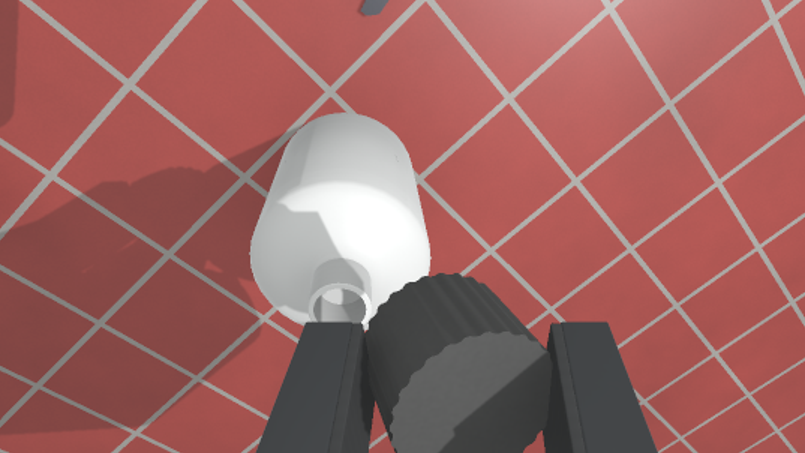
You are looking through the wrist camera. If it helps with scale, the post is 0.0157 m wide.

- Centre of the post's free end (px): [340, 310]
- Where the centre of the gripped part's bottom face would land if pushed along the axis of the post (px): [410, 202]
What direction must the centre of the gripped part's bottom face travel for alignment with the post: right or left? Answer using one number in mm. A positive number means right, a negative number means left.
-17.4
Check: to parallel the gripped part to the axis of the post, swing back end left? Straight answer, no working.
Yes
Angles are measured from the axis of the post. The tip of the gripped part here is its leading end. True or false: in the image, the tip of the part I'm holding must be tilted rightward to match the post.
True
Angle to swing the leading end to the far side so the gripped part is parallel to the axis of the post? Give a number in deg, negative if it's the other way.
-6.3
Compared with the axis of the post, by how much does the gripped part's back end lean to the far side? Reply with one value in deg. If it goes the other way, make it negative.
-6.3
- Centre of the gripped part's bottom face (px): [436, 341]
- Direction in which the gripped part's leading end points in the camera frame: [-0.35, -0.39, 0.85]
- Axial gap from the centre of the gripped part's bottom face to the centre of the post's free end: 49.6 mm
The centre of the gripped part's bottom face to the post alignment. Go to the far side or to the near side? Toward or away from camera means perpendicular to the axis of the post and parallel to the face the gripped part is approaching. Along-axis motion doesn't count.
Far side
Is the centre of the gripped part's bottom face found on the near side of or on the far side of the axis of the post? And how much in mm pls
Near side, 29.0 mm
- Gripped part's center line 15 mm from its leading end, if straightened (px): [450, 418]
